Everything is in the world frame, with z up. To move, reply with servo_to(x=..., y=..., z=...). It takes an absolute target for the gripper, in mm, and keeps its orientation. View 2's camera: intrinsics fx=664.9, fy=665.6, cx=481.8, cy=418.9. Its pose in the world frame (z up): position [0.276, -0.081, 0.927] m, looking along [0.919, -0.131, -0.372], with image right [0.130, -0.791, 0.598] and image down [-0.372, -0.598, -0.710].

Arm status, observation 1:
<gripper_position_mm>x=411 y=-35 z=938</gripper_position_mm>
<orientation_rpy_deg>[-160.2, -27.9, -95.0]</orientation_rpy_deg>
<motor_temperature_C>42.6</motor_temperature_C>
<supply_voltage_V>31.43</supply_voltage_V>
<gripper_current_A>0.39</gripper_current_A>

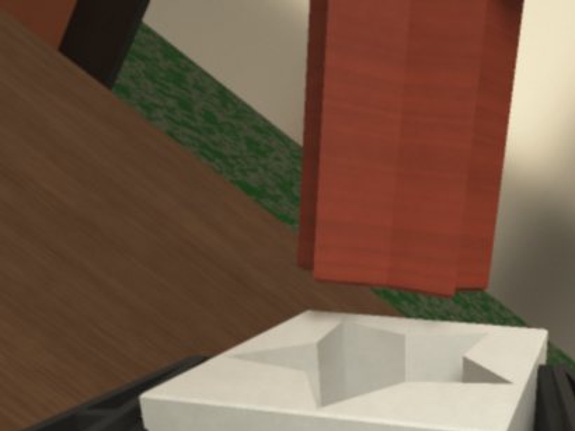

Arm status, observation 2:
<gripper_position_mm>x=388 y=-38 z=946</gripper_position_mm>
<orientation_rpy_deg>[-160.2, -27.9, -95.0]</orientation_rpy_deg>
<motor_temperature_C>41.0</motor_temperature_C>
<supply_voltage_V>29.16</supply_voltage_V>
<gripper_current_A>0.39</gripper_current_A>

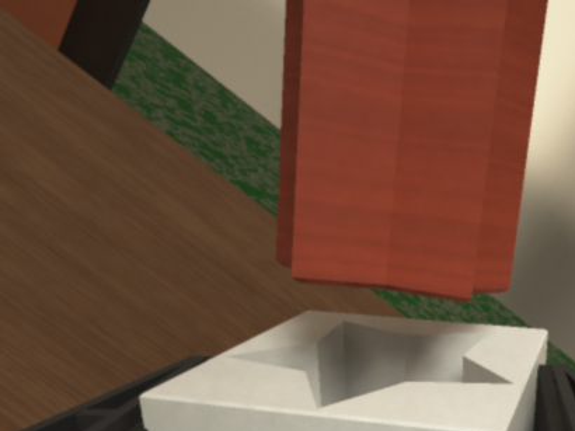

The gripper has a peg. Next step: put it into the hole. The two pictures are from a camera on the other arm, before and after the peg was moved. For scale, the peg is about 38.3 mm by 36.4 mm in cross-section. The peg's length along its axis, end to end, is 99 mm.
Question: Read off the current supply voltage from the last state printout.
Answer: 29.16 V
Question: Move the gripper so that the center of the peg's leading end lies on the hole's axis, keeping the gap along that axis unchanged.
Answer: servo_to(x=382, y=-38, z=946)
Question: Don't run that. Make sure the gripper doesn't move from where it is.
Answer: servo_to(x=388, y=-38, z=946)
